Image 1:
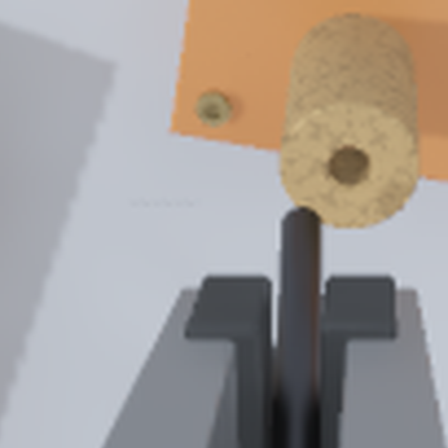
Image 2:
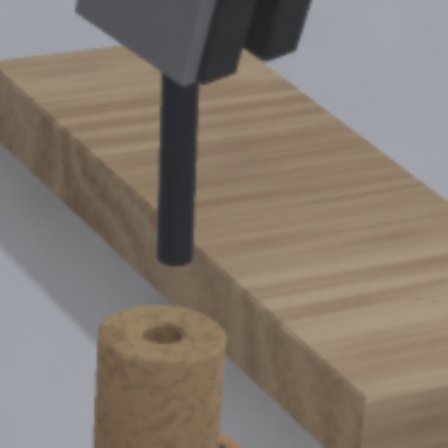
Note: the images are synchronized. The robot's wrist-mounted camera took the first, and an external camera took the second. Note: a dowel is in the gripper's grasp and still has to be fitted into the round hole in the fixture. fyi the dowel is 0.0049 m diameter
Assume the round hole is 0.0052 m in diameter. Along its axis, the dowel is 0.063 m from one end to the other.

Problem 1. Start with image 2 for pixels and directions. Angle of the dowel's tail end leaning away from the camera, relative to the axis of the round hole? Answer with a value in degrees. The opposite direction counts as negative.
-1
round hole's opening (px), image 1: (349, 168)
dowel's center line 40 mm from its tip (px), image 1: (297, 434)
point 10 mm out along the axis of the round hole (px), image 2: (166, 263)
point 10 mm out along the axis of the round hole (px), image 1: (347, 209)
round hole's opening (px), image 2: (162, 332)
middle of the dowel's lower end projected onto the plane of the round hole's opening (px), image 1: (305, 192)
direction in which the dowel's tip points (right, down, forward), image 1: [-0.03, -0.51, 0.86]
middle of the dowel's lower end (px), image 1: (302, 223)
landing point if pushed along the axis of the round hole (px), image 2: (171, 311)
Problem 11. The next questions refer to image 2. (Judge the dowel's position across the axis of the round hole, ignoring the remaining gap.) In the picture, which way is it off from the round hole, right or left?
right
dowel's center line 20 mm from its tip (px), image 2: (179, 119)
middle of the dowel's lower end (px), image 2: (174, 259)
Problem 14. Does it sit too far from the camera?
Yes.
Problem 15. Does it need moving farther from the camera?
No.
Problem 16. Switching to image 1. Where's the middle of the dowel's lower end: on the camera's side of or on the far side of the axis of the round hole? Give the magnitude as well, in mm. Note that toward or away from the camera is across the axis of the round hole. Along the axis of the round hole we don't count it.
far side, 4 mm
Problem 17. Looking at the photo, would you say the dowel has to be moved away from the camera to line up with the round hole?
No
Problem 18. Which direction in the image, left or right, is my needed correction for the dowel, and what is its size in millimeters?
Right, 5 mm
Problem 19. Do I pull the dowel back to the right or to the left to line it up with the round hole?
right
